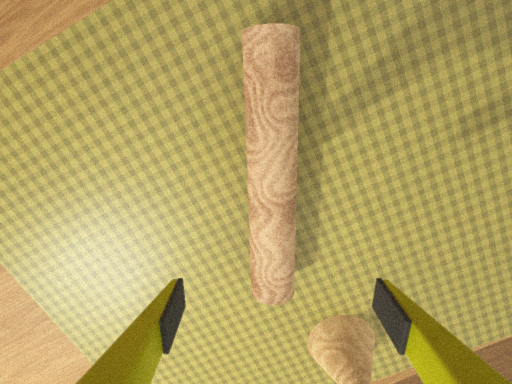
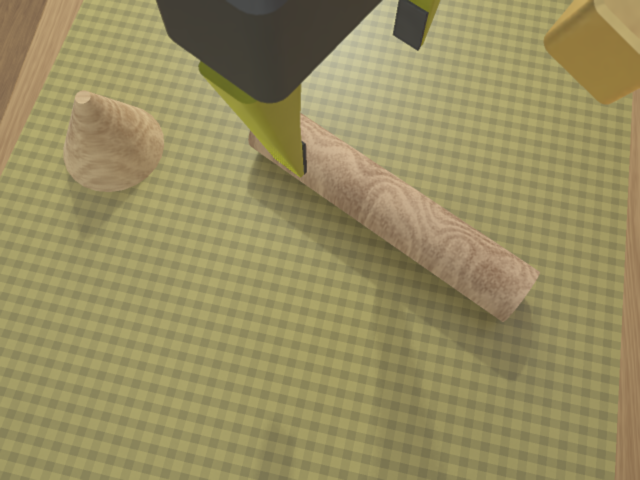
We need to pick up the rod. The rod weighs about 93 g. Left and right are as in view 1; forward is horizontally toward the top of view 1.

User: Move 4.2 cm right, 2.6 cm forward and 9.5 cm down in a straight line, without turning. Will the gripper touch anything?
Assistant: Yes
